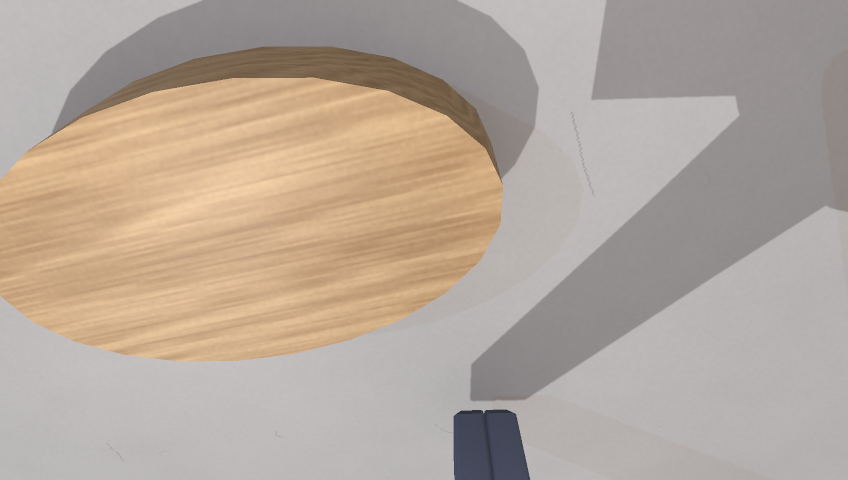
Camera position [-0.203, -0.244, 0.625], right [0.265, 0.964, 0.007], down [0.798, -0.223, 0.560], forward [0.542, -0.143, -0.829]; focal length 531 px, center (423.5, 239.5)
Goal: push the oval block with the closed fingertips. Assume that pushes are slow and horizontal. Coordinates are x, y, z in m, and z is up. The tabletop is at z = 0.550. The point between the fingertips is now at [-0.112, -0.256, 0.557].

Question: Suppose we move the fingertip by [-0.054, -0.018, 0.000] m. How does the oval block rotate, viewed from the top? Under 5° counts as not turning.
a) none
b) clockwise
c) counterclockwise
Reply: c
